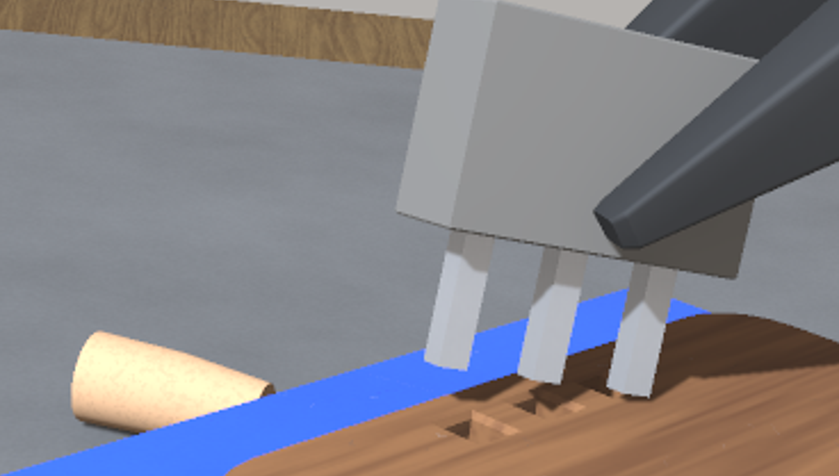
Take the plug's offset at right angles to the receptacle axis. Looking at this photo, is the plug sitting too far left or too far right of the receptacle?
It's sitting too far left.
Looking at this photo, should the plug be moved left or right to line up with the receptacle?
It should be moved right.
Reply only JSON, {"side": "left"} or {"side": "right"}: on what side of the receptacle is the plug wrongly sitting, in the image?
{"side": "left"}
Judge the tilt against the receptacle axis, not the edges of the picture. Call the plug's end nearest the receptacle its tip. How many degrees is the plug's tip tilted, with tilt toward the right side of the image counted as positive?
-3°
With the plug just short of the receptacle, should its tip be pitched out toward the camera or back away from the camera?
Back away from the camera
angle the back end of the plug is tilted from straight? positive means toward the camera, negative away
-14°
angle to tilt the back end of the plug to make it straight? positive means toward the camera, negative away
+14°
